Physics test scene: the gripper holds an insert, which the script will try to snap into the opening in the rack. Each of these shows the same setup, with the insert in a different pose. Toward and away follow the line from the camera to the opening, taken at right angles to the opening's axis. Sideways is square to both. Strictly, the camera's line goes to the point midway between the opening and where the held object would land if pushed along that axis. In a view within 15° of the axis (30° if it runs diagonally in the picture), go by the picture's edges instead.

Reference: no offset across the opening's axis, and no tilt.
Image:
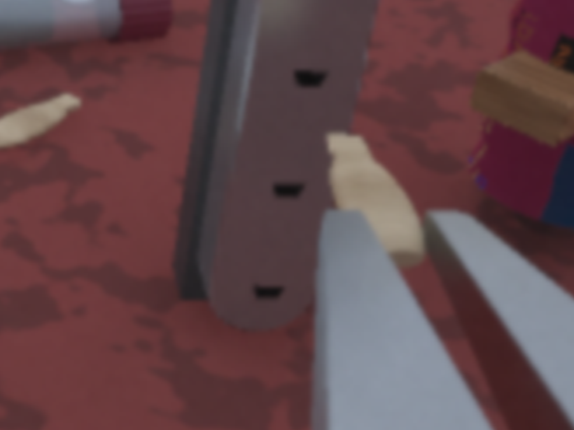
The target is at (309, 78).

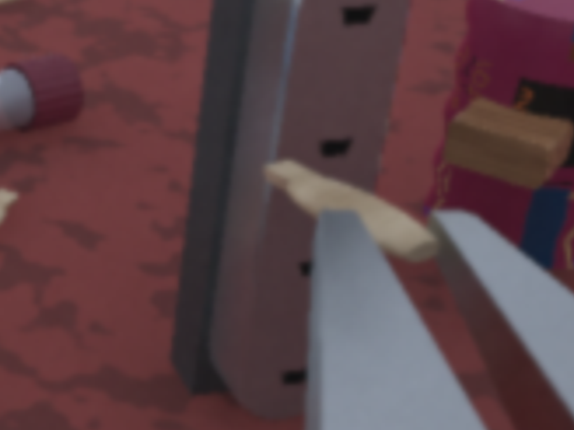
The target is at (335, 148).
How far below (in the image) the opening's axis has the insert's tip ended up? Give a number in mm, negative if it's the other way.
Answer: 7.5

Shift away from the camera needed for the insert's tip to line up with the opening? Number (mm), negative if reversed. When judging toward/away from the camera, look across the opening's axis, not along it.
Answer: 7.7

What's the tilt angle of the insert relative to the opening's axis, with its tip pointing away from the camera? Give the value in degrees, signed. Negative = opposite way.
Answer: -6

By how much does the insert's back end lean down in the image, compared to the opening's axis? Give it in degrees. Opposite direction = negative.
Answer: -13

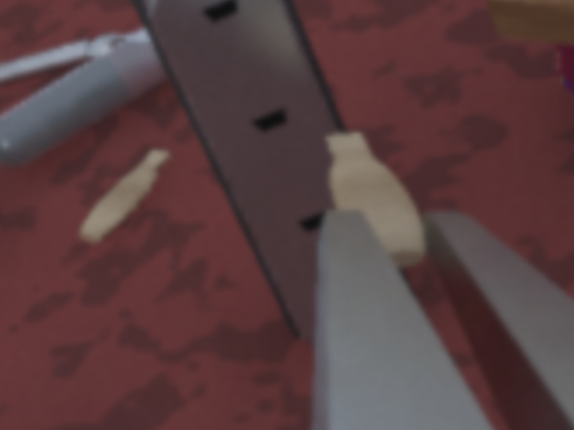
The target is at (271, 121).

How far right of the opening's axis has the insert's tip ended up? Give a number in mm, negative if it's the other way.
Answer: 7.2

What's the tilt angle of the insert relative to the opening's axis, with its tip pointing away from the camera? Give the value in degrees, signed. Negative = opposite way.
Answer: 0

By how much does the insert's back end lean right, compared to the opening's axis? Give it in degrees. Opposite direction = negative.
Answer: 0

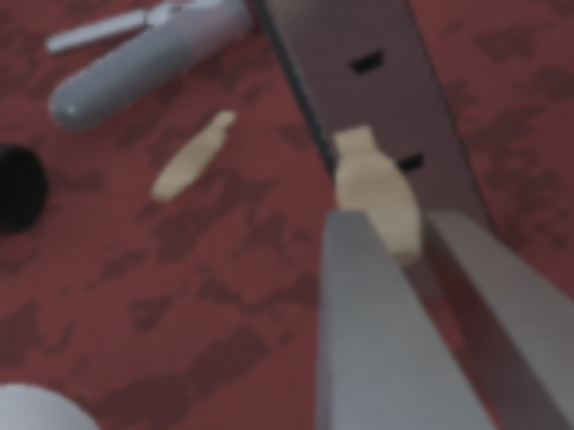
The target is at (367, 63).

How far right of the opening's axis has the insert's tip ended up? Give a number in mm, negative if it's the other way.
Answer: -6.4

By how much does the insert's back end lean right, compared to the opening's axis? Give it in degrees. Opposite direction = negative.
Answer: -4

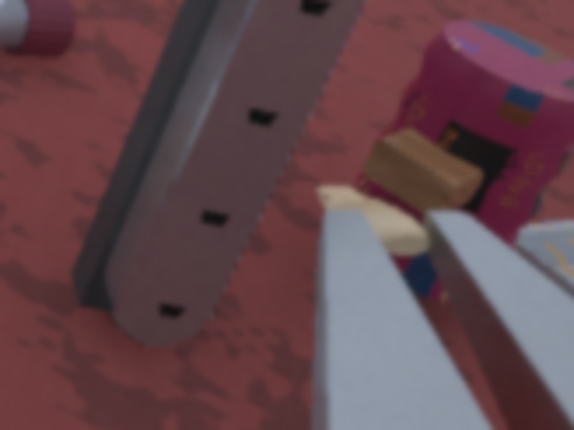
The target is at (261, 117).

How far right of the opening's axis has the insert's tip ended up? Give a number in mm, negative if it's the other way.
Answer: 3.0

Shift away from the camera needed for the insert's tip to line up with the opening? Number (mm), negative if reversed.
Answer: 2.7

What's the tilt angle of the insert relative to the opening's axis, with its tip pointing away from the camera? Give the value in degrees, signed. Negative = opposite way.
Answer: 19

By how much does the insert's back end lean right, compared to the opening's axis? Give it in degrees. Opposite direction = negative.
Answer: 9

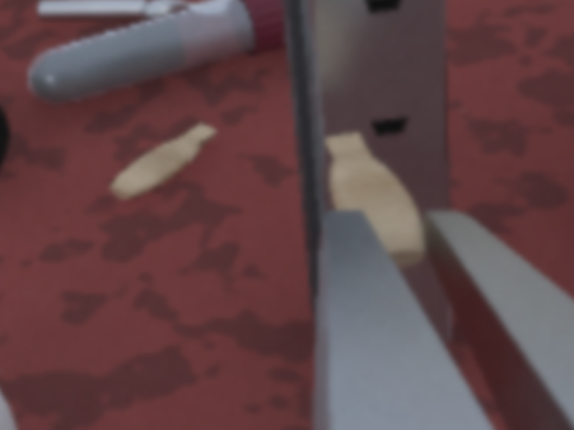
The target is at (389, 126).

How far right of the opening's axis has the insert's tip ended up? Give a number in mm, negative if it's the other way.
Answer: -6.4

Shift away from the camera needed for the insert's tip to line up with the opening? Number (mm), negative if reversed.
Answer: 5.0

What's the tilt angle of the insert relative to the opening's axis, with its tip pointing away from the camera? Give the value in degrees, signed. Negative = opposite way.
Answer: 0

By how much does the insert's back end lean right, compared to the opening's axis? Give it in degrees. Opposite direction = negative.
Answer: 6

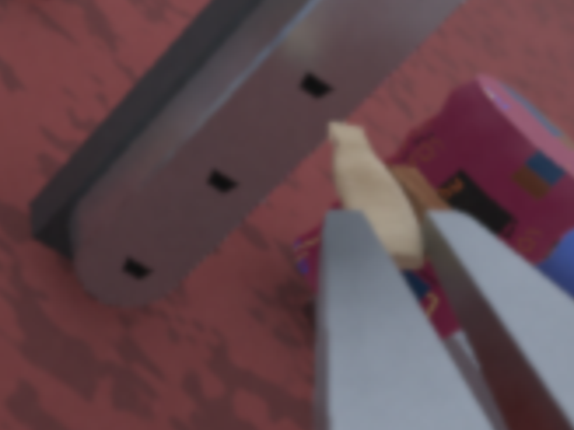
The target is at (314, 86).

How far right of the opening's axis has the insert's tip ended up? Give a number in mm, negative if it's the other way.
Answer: 0.6

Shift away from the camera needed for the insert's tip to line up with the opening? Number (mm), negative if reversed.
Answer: -1.4

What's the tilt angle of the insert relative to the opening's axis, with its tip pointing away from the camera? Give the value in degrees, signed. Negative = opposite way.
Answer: -3

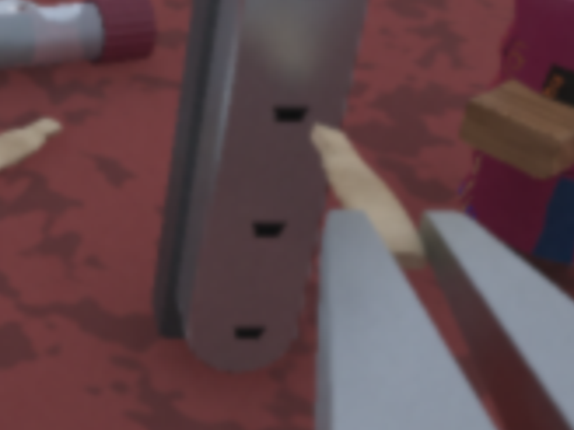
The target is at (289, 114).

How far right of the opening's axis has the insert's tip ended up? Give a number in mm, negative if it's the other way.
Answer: 2.9

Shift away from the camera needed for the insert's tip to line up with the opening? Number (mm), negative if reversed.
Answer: 0.4

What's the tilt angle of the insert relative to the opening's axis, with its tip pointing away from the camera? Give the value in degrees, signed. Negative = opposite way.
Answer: -7

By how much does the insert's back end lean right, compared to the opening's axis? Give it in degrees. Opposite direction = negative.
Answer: 5
